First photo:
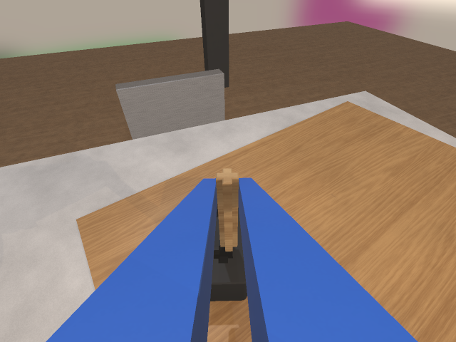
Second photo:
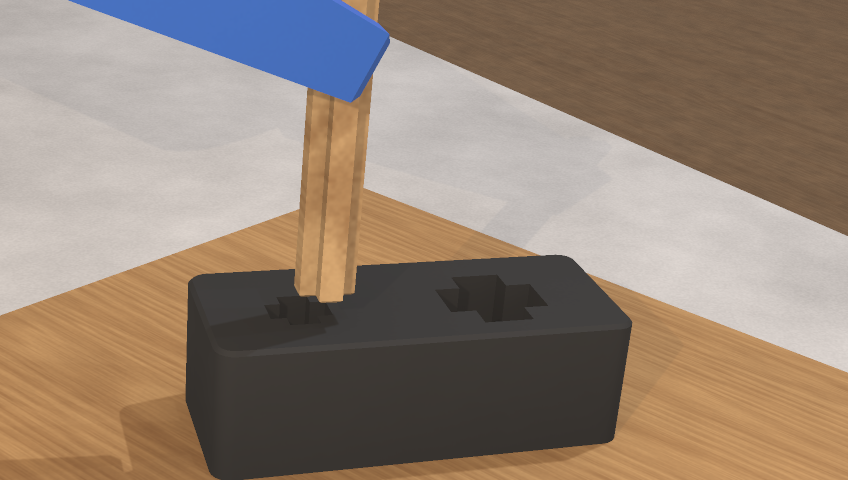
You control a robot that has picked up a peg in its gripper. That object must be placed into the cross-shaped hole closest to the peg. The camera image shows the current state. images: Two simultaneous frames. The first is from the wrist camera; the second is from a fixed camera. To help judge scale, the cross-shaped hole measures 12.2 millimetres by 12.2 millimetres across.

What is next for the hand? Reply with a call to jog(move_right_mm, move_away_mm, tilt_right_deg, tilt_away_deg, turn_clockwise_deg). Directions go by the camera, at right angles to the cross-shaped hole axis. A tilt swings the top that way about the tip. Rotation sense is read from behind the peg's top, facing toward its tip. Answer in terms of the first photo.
jog(-3.8, -3.8, 1, -1, -1)
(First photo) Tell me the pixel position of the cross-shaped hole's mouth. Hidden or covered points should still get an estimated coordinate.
x=223, y=254
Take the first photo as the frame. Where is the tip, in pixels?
x=228, y=244
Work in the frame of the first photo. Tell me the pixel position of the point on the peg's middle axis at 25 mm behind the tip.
x=228, y=220
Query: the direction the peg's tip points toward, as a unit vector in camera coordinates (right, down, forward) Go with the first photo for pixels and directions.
[0.02, 0.75, 0.67]
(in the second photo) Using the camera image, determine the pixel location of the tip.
x=324, y=291
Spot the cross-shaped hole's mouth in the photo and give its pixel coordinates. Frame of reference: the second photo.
x=298, y=309
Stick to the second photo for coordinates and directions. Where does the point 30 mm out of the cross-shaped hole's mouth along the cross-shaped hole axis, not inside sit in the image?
x=306, y=164
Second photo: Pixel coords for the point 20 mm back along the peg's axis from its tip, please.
x=331, y=193
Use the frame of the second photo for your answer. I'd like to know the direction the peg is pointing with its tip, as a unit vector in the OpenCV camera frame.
[-0.10, 0.92, 0.38]
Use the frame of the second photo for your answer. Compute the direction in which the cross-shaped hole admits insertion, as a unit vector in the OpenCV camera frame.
[-0.09, 0.92, 0.39]
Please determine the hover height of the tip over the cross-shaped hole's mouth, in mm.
6
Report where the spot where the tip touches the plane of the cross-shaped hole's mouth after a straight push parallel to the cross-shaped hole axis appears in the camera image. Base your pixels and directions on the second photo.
x=322, y=317
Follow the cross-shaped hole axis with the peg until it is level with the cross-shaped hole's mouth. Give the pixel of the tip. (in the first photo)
x=228, y=248
